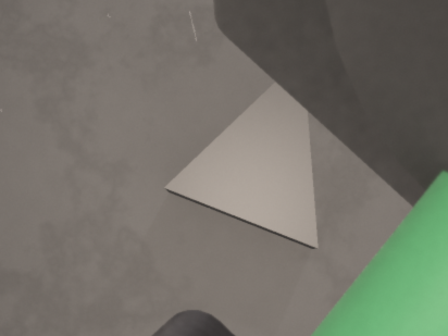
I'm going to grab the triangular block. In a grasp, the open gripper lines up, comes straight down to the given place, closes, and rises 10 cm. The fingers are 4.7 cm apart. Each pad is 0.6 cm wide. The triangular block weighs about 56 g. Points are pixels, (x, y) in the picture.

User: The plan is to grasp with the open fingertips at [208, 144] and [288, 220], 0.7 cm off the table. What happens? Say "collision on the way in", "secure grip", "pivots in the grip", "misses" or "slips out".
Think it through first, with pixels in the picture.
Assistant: Way in: a finger hits the triangular block at [288, 222].
Answer: collision on the way in
